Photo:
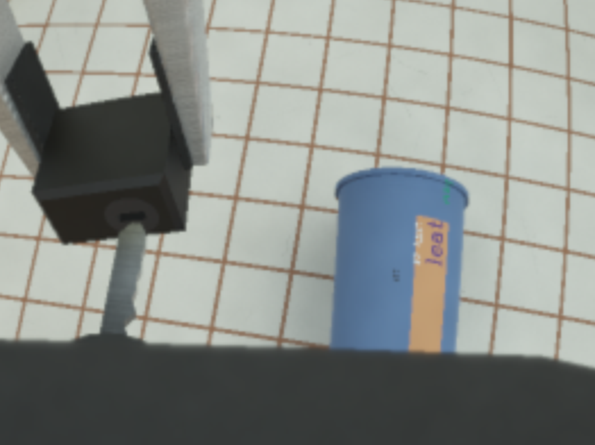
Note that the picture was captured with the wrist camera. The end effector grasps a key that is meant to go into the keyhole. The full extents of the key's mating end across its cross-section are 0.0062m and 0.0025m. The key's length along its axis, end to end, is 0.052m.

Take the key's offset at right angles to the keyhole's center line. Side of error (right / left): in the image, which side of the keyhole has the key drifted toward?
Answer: Right
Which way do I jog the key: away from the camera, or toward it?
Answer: away
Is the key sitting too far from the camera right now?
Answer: No
